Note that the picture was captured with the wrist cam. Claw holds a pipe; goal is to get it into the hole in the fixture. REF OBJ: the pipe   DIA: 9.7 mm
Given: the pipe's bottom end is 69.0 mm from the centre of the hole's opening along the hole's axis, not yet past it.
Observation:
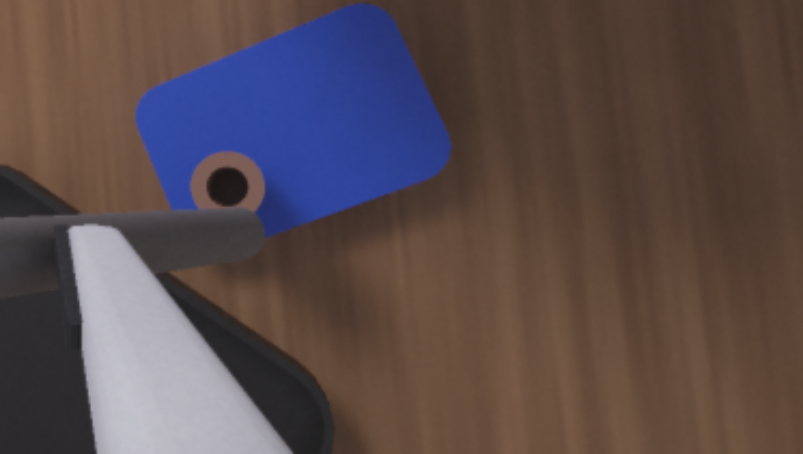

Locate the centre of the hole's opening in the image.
(227, 186)

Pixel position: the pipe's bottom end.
(238, 233)

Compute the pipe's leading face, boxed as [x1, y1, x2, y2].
[213, 207, 265, 260]

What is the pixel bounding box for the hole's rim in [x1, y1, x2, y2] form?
[206, 166, 248, 206]

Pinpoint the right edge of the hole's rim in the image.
(248, 186)

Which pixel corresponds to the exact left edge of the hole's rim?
(206, 186)

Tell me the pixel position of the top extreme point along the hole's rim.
(226, 166)

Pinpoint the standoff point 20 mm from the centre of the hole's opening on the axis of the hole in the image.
(225, 186)

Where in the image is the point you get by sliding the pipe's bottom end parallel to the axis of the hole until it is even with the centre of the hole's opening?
(242, 220)

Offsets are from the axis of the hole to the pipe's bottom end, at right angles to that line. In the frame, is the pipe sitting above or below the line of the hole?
Below

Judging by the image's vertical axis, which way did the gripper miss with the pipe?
Down

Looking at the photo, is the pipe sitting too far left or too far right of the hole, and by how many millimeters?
Too far right, 3.6 mm

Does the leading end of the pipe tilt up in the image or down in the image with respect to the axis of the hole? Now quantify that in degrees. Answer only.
0 deg

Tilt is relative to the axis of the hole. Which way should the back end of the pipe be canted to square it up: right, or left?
It should be canted right.

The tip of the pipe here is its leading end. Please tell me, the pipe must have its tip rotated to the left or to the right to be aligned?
To the left.
